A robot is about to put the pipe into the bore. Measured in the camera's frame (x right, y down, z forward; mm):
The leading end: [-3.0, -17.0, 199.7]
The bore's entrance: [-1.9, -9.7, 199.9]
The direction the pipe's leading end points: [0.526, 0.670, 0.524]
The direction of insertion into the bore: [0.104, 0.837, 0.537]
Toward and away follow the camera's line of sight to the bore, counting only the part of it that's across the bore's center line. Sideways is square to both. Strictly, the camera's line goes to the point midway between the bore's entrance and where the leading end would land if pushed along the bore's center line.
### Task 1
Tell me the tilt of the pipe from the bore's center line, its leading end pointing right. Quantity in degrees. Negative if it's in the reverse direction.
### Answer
26
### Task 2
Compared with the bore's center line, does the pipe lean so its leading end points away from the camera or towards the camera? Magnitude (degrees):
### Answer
Away, 3 degrees
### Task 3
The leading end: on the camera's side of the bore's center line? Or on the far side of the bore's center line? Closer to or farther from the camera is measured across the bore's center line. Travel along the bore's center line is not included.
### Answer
Far side
